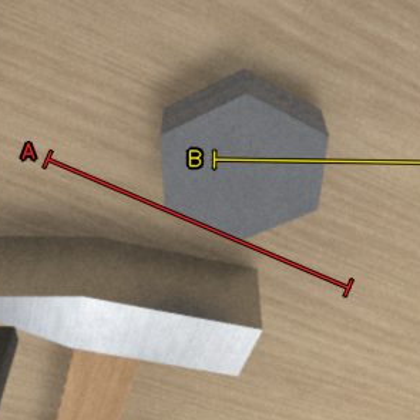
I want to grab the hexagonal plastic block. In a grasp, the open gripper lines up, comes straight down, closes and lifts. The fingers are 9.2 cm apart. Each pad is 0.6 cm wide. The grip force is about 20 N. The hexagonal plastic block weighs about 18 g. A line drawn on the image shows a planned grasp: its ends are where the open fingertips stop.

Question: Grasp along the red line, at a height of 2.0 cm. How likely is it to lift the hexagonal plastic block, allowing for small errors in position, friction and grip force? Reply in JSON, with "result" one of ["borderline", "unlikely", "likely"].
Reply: {"result": "unlikely"}
